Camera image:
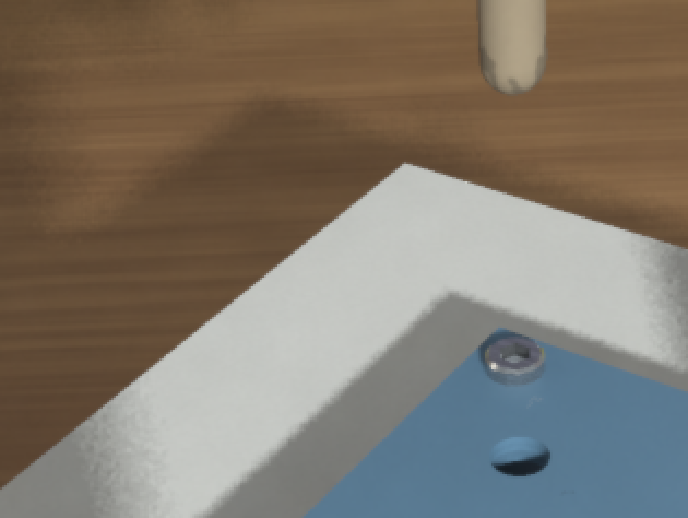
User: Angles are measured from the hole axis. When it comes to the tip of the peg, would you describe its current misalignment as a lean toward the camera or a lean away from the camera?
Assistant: Toward
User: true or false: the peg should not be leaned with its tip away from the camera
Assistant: false
